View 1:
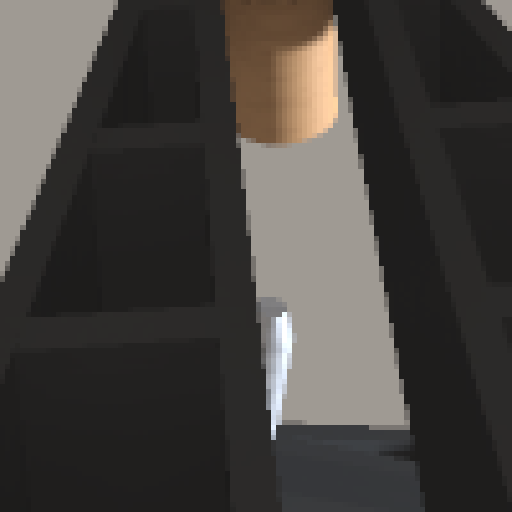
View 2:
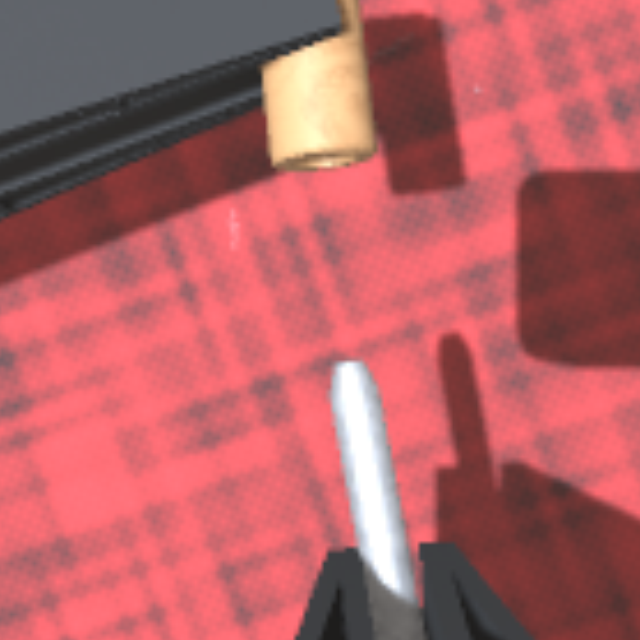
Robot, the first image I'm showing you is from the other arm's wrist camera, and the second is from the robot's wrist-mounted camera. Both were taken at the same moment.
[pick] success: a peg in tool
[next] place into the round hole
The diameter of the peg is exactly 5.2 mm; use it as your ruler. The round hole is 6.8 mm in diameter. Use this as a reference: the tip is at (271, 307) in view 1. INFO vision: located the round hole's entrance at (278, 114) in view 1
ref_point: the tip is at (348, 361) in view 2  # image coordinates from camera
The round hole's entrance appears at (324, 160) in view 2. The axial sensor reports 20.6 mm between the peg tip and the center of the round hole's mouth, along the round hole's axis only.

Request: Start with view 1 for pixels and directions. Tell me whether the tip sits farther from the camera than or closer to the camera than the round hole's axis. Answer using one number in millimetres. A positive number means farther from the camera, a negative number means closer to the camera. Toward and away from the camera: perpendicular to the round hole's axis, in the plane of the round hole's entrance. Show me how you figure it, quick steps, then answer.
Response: View 1: tip at (271, 307), round hole at (278, 114)
View 2: tip at (348, 361), round hole at (324, 160)
Let g be the gap along the axis, d the offset away from view 1's camera, and s the offset to the right in view 1
s ≈ -1.5 mm
In view 1 it looks 17.7 mm out along the axis: 0.86 g - 0.52 d = 17.7
In view 2 it looks 0.1 mm across the axis (right is positive): 0.99 d - 0.11 s = 0.1
Solving: g = 20.5 mm, d = -0.1 mm
Final answer: -0.1

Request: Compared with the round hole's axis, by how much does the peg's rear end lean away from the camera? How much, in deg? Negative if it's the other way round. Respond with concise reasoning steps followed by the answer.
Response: Tip at (271, 307)
10 mm back along its center line: (257, 391)
If it were straight, that would be at (275, 396)
The difference has a component of 3.7 px farther from the camera
At about 7.19 px/mm, that's 3.7 / 7.19 = 0.5 mm
Its rear end leans asin(0.5 / 10) = 3° that way, so its tip points closer to the camera
Final answer: +3

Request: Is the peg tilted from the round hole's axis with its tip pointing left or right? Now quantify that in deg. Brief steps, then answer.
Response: Tip at (271, 307)
10 mm back along its center line: (257, 391)
If it were straight, that would be at (275, 396)
The difference has a component of 18.7 px left
At about 10.12 px/mm, that's 18.7 / 10.12 = 1.8 mm
Its rear end leans asin(1.8 / 10) = 10° that way, so its tip points right
Final answer: 10° right

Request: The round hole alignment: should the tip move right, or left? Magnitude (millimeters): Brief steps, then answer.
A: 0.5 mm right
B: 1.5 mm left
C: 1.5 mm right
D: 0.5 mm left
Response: Tip at (271, 307), round hole at (278, 114)
Gap along the axis ≈ 20.6 mm
Pushed straight in, it lands at (262, 115)
Its miss has a component of 16.1 px left
Scale that way ≈ 10.54 px/mm
Offset = 16.1 / 10.54 = 1.5 mm
Final answer: C
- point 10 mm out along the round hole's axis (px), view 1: (283, 209)
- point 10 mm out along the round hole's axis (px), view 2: (335, 256)
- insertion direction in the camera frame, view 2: [-0.11, -0.98, 0.15]
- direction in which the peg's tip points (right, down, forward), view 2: [-0.18, -0.98, -0.02]
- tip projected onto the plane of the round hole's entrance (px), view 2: (326, 163)
